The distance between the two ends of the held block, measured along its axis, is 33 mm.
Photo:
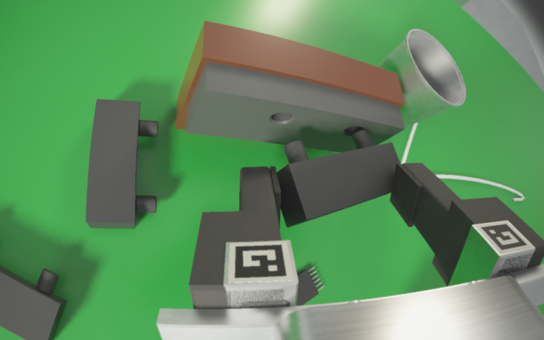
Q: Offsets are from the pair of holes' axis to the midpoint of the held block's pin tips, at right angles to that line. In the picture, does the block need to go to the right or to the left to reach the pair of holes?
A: It needs to go to the left.

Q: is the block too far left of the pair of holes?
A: no

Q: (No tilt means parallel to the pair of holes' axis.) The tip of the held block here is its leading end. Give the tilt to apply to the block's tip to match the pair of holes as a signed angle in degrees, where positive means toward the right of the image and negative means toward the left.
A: +13°

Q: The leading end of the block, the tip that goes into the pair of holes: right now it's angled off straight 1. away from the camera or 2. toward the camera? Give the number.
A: 2
